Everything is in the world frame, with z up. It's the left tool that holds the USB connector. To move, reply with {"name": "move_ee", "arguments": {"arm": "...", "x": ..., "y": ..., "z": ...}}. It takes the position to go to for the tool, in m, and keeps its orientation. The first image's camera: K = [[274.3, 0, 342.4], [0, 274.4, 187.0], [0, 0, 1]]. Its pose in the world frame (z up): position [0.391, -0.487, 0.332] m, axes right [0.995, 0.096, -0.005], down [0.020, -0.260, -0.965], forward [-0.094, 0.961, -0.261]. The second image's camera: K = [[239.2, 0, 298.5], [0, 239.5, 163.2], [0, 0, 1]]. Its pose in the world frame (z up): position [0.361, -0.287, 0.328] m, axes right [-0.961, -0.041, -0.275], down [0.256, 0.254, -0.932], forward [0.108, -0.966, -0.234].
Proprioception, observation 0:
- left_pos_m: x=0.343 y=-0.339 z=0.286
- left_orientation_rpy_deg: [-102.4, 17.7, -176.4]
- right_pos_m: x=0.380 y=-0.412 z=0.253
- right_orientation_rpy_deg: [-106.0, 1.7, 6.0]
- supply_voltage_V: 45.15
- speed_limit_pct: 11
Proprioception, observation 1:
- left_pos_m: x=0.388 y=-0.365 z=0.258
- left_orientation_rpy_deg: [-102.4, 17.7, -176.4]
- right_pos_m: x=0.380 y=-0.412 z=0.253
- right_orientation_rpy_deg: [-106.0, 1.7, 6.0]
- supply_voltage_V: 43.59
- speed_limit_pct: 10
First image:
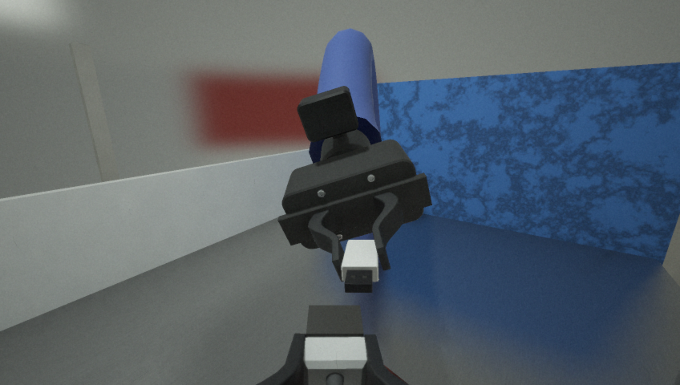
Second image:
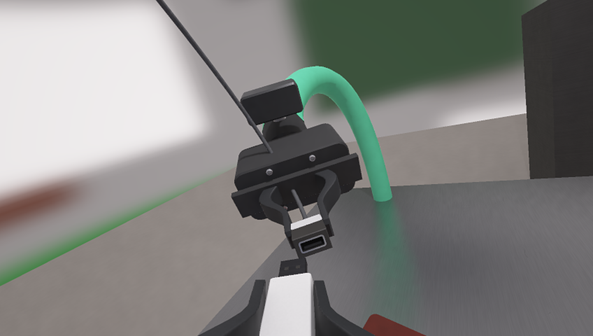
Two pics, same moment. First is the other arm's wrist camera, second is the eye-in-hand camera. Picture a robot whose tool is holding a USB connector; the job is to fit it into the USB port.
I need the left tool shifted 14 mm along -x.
{"name": "move_ee", "arguments": {"arm": "left", "x": 0.374, "y": -0.365, "z": 0.258}}

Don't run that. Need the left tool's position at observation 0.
x=0.343 y=-0.339 z=0.286

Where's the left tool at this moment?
x=0.388 y=-0.365 z=0.258
